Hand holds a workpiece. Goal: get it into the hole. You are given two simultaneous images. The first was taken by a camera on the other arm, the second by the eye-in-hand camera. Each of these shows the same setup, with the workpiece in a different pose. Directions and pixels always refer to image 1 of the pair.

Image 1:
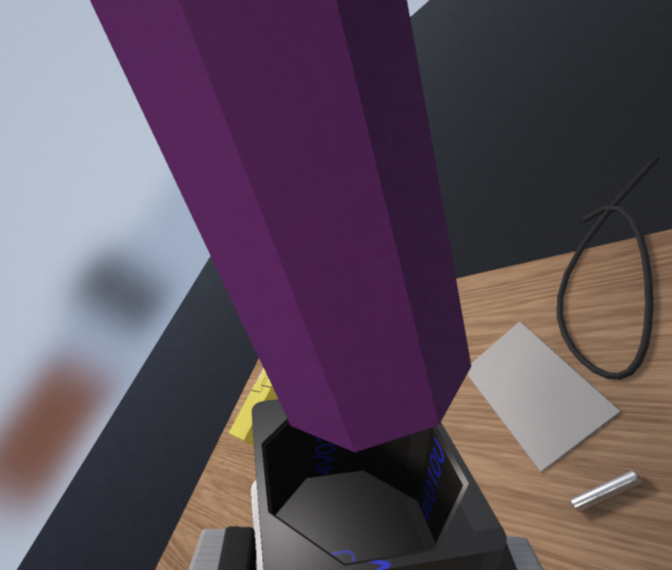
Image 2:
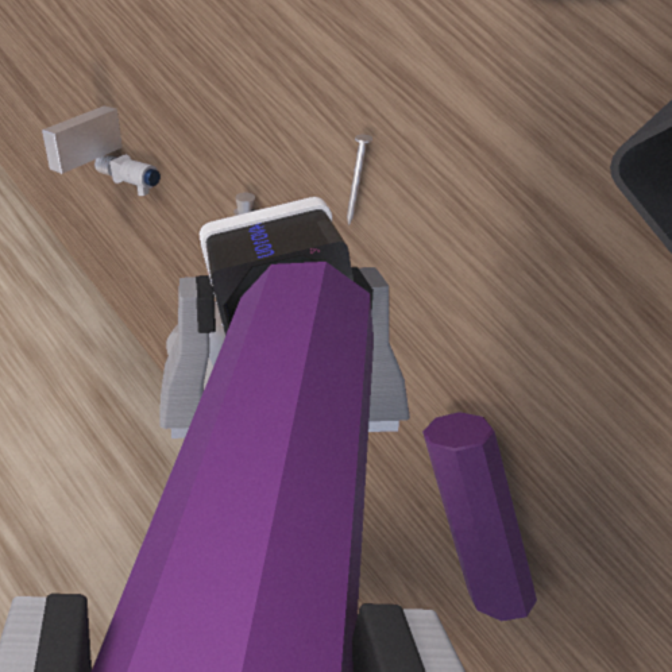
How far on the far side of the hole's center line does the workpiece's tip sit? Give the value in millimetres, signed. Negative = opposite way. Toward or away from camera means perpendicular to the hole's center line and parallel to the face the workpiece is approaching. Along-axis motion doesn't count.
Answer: 8.9
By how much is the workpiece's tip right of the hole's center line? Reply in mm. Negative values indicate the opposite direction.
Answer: 0.8
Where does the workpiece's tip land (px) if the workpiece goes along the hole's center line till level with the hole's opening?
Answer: [366, 431]

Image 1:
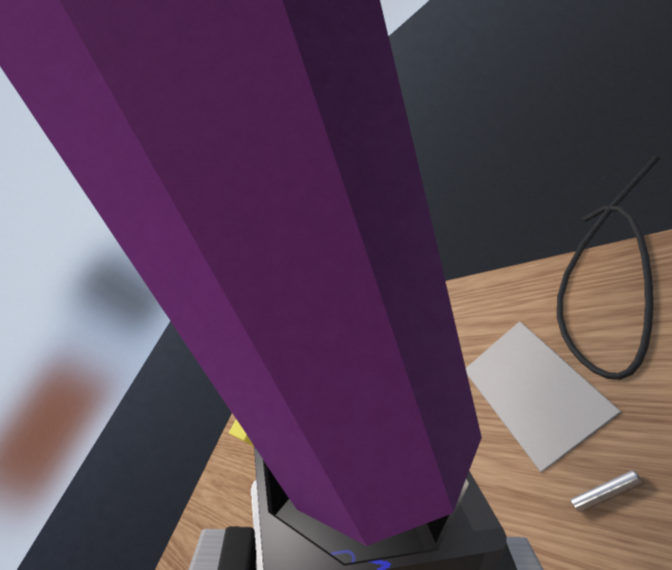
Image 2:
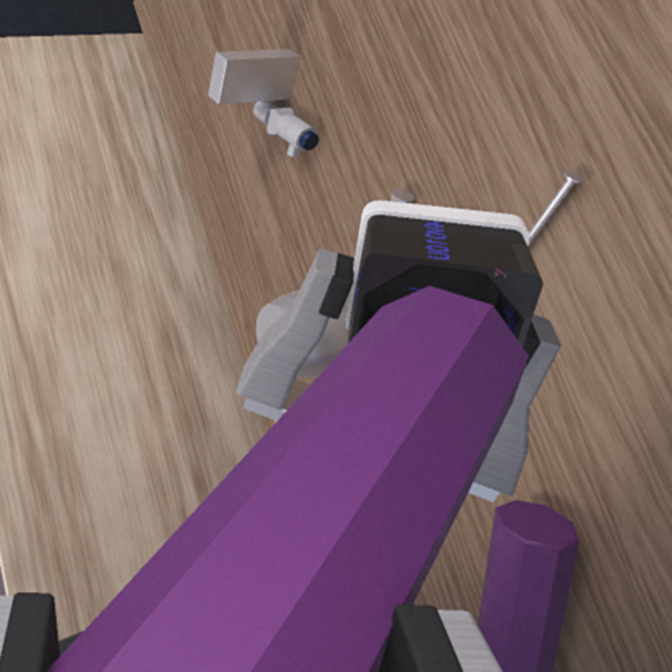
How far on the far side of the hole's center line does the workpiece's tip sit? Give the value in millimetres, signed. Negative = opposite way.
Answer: -0.5
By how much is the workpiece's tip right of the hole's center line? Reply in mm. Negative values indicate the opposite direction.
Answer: 3.1
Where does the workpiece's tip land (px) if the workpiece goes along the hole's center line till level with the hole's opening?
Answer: [375, 467]

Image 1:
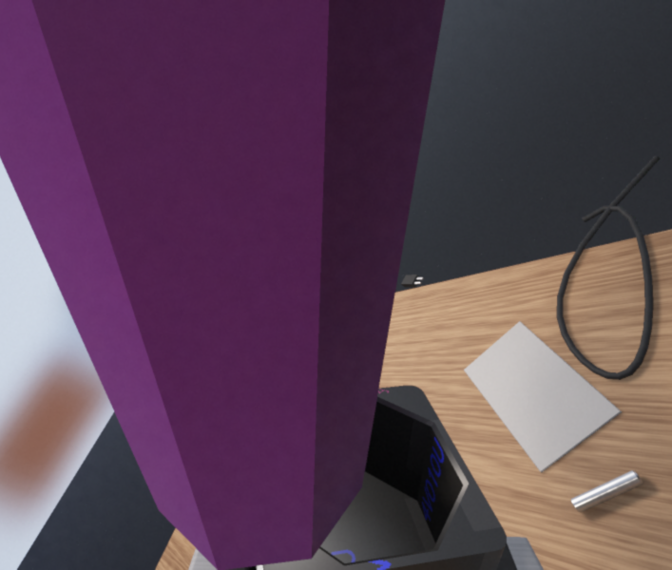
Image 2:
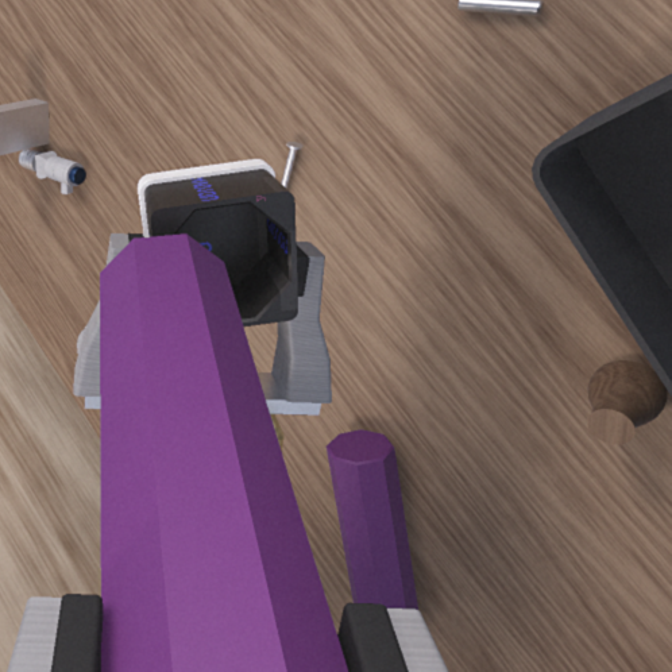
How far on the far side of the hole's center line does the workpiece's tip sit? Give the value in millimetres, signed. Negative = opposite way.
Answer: -5.0
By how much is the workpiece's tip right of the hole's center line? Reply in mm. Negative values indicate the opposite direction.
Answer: -20.0
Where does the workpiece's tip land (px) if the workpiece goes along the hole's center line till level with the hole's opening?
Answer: [262, 480]

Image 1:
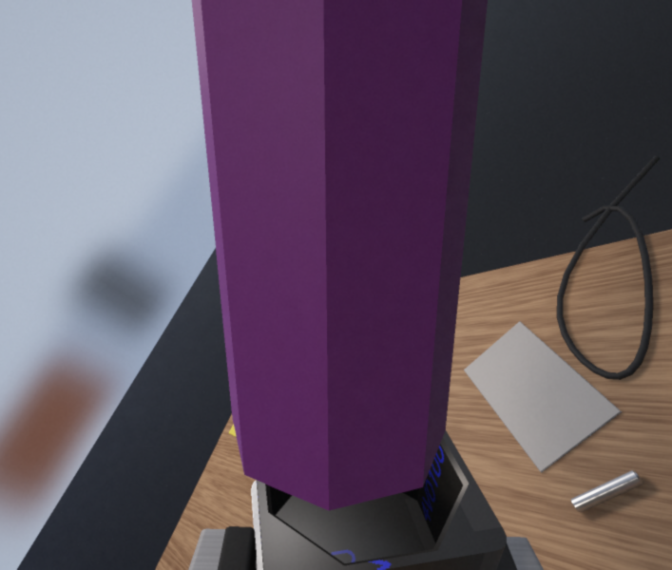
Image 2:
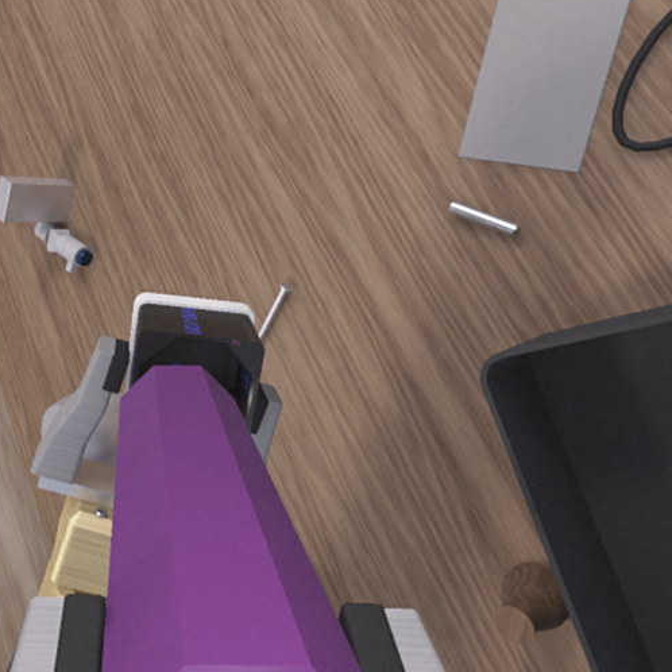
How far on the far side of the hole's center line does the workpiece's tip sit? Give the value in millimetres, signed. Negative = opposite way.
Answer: -4.7
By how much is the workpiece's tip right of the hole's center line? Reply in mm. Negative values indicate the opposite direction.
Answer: -5.2
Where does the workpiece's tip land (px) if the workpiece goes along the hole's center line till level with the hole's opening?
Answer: [333, 478]

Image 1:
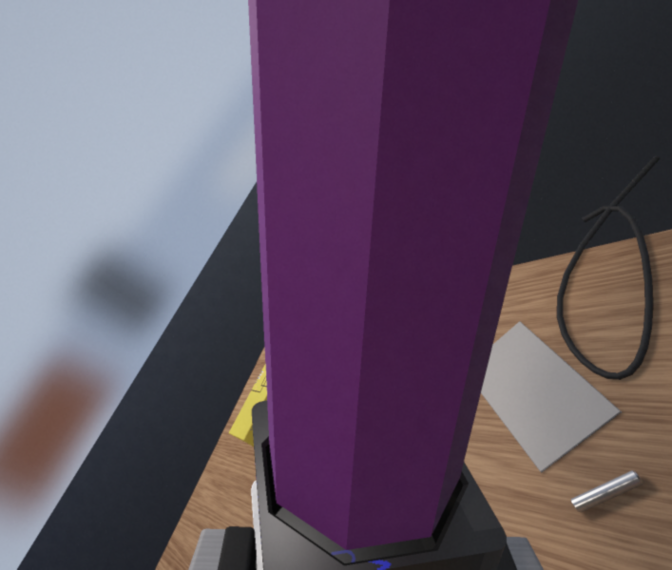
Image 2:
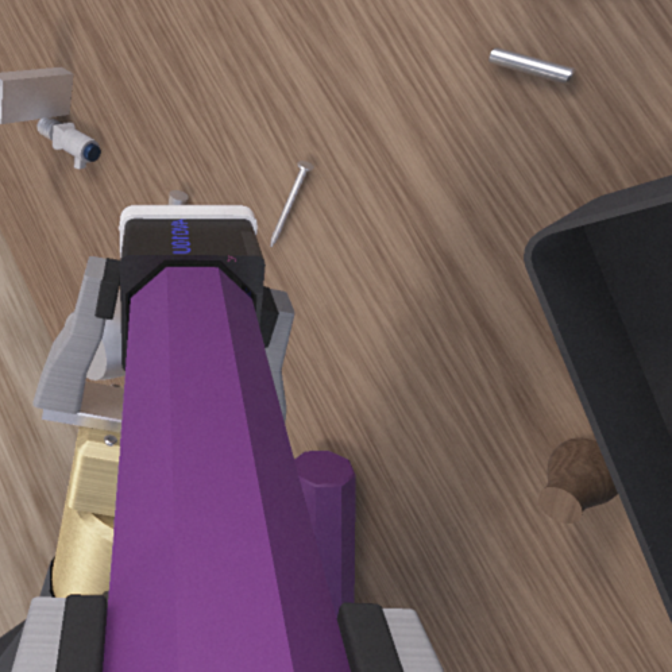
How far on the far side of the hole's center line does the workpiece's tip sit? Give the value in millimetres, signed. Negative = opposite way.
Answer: 0.0
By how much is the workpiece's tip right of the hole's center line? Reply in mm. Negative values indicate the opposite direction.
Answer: 0.0
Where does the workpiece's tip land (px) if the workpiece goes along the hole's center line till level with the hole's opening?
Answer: [360, 462]
